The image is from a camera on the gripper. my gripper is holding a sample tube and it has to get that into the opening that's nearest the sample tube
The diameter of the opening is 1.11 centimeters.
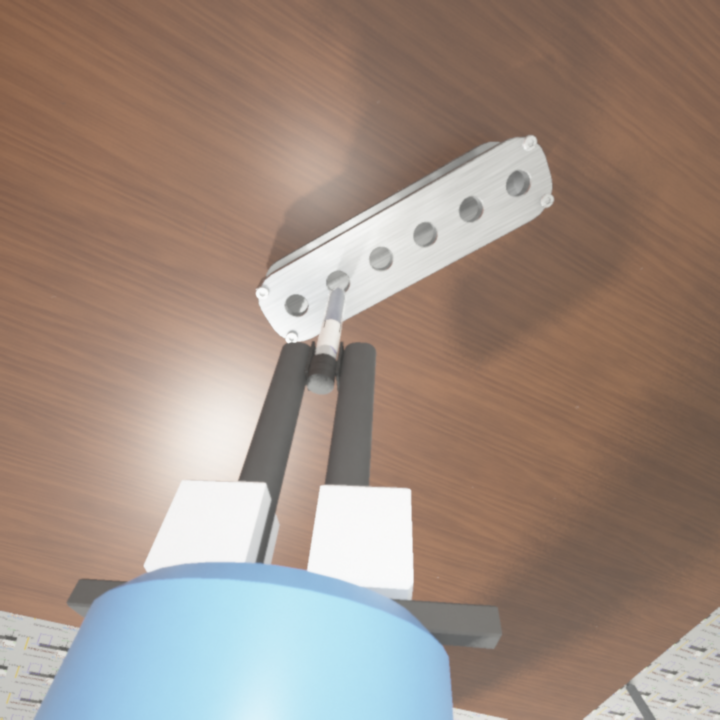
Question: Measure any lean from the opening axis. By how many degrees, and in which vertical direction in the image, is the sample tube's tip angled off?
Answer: 16.2° up
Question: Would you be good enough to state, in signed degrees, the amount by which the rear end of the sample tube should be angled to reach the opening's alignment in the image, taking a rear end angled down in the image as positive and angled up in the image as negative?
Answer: -16.2°
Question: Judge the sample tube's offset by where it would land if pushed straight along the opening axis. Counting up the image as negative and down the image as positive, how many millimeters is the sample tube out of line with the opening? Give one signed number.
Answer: +1.4 mm
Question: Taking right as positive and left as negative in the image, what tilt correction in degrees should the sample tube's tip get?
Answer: -9.0°
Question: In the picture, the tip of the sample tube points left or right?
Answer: right
